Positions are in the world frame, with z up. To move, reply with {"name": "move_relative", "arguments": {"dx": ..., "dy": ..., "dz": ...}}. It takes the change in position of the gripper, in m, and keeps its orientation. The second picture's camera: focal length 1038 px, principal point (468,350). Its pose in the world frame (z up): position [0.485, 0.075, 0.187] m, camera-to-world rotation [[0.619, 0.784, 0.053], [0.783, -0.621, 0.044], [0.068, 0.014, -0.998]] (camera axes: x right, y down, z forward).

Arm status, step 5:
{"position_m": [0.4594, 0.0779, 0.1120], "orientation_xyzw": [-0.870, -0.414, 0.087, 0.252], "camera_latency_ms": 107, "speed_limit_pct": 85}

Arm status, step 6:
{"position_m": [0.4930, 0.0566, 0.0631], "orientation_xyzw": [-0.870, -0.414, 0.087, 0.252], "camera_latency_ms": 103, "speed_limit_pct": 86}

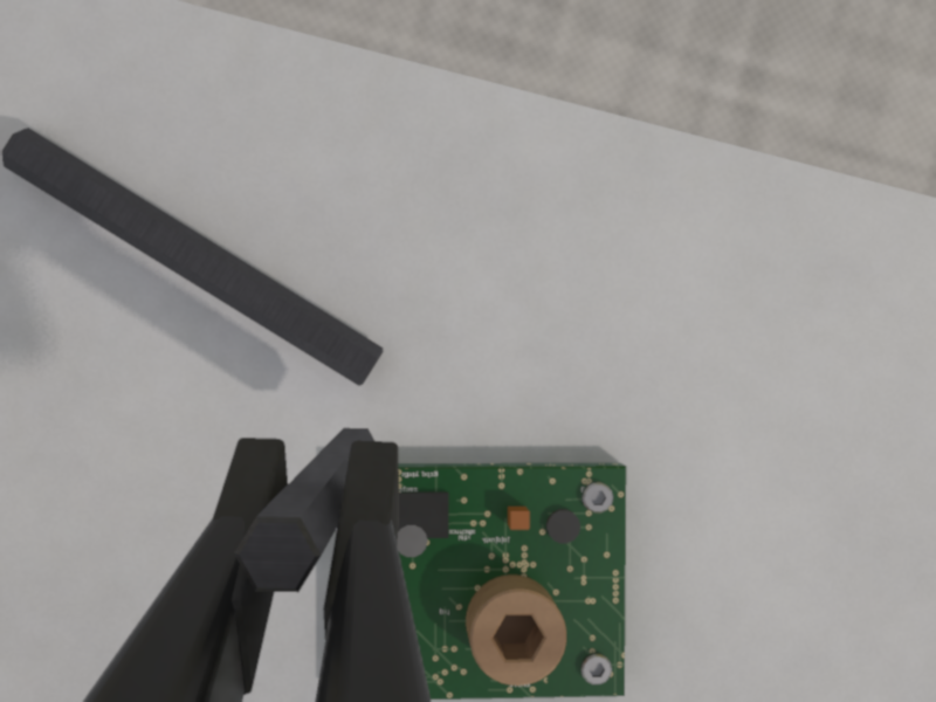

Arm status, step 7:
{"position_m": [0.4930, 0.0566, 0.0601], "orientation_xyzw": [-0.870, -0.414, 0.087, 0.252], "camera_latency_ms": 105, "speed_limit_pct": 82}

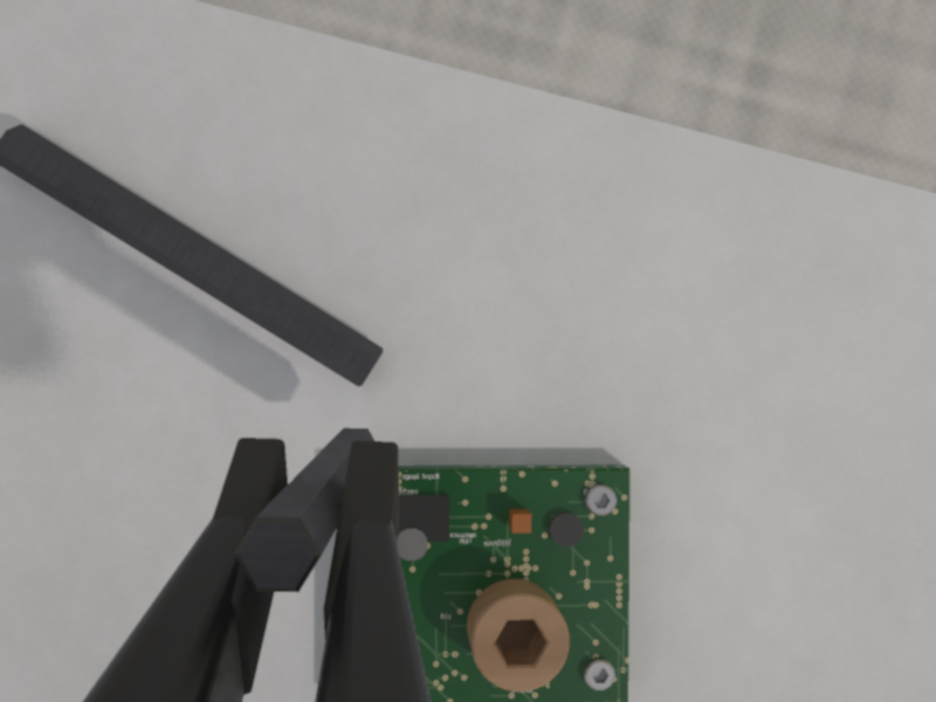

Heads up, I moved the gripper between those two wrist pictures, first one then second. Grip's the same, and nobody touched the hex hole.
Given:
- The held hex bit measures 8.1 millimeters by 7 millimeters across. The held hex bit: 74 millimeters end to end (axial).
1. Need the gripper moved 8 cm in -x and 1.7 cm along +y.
{"name": "move_relative", "arguments": {"dx": -0.0800, "dy": 0.0170, "dz": 0.0000}}
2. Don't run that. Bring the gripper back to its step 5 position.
{"name": "move_relative", "arguments": {"dx": -0.0336, "dy": 0.0213, "dz": 0.0519}}
